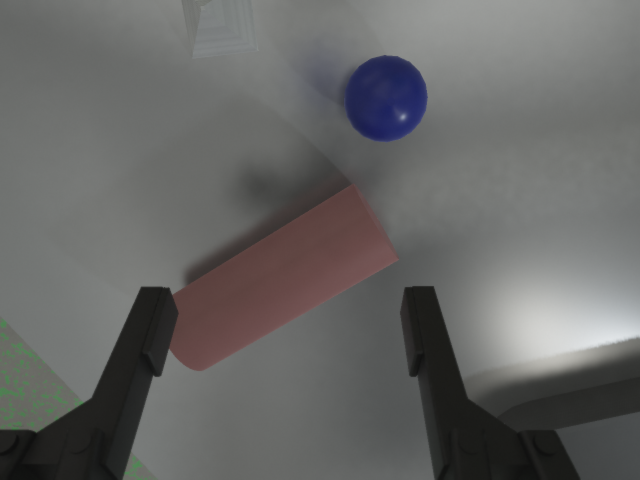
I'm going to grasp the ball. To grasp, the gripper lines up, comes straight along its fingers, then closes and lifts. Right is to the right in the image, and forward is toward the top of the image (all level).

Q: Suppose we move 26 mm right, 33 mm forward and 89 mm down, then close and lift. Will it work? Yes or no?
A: No

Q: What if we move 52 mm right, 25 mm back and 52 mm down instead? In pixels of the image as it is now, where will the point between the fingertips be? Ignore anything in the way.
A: (428, 297)

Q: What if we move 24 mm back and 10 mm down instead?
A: (292, 354)

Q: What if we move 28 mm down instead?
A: (294, 262)
